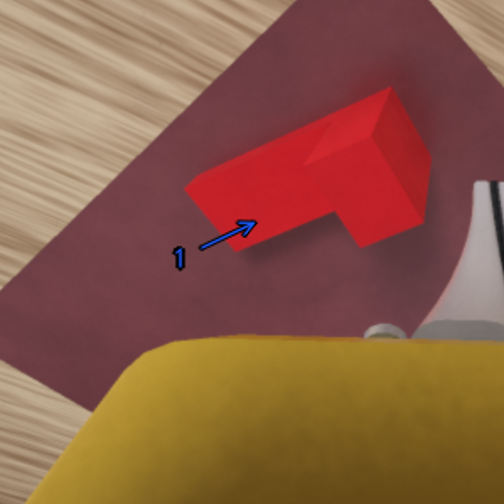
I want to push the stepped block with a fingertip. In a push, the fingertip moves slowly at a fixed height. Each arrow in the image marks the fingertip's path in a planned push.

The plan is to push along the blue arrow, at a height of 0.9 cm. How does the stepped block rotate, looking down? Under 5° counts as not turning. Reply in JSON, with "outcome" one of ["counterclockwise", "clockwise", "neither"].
{"outcome": "neither"}
